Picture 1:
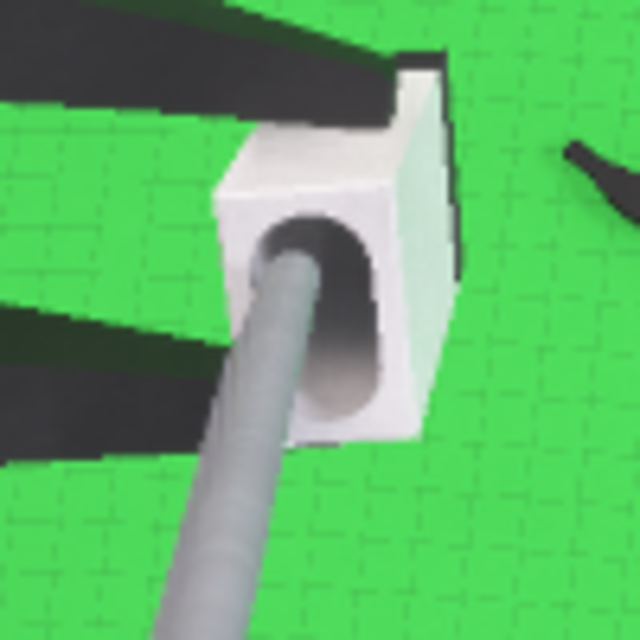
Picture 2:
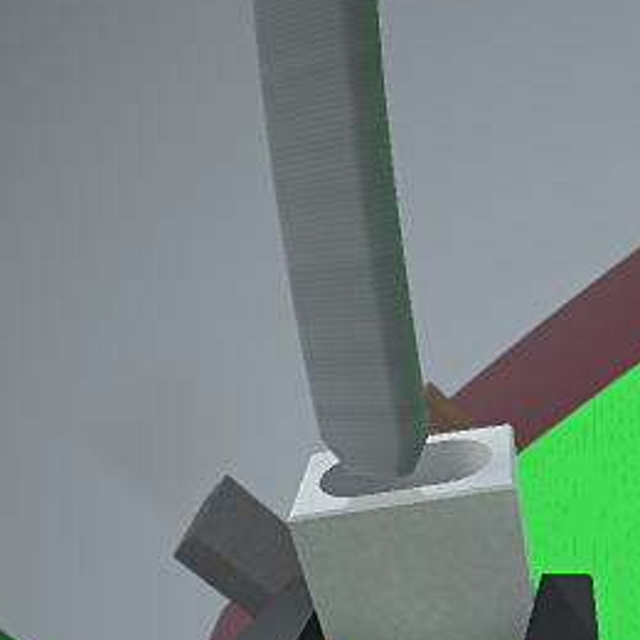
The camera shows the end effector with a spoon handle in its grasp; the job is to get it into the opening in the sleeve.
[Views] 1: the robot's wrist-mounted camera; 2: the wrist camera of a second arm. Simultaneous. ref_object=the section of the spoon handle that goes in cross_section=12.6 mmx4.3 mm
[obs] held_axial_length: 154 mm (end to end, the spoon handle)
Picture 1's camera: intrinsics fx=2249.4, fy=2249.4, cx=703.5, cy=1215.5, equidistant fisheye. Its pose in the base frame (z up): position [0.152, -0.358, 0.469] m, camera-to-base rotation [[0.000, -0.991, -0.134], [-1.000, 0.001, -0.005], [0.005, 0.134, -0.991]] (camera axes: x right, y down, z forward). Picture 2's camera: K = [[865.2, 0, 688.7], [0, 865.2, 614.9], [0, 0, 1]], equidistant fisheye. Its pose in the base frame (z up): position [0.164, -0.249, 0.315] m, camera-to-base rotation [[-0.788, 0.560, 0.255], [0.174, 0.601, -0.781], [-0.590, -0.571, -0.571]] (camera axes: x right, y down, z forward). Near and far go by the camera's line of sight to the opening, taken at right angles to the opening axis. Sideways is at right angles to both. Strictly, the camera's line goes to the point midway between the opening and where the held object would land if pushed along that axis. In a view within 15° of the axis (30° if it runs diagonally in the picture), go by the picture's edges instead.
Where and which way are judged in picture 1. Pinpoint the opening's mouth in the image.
(316, 319)
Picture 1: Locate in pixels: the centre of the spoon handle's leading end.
(275, 306)
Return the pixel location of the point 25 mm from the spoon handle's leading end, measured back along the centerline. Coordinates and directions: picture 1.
(245, 427)
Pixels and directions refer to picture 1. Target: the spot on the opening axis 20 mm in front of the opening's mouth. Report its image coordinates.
(277, 416)
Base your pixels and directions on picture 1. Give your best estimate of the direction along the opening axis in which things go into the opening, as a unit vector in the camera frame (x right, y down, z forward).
[0.00, -0.69, 0.73]
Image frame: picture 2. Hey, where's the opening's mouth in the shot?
(404, 466)
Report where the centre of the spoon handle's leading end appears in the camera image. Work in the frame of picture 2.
(381, 470)
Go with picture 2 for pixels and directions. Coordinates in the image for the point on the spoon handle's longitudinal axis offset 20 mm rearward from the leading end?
(345, 271)
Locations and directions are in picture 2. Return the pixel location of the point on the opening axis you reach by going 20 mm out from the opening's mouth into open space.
(369, 277)
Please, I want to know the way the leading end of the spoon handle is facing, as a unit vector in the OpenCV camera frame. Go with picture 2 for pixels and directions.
[0.04, 0.83, 0.55]
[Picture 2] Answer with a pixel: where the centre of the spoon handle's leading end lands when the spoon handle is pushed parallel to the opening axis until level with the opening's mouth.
(383, 482)
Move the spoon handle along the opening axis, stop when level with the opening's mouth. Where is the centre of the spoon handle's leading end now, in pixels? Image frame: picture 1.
(278, 300)
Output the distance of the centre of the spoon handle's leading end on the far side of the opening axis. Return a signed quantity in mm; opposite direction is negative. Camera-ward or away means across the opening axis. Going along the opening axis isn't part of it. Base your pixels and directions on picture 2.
-2.5
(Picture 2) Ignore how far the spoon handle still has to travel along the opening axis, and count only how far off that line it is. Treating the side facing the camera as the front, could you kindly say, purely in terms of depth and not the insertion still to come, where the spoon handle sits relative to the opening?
In front of it
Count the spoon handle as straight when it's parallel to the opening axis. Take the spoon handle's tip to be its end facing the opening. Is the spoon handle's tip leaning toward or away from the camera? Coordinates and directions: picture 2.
It's leaning toward the camera.
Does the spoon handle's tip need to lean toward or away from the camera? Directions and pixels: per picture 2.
It needs to lean away from the camera.
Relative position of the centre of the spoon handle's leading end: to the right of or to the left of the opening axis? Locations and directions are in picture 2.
left
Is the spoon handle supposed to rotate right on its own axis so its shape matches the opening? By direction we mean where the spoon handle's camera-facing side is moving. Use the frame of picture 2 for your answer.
yes
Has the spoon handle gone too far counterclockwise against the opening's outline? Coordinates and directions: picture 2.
No
